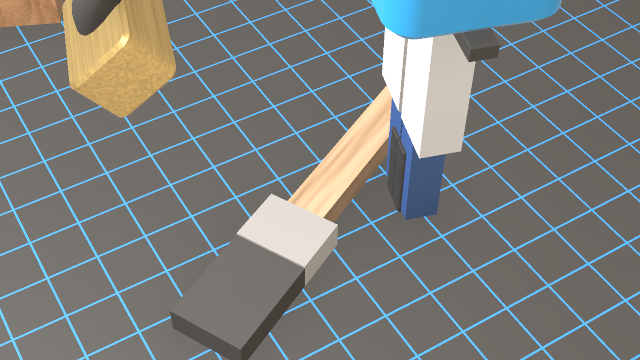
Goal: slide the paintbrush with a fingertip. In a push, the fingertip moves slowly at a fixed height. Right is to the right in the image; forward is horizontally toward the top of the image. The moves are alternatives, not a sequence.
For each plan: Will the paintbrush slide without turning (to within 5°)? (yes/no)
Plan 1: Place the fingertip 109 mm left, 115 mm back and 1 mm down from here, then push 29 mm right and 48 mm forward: yes
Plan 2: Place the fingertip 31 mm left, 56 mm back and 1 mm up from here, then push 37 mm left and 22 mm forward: no
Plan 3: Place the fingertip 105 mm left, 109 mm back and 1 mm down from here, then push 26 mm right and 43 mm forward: yes
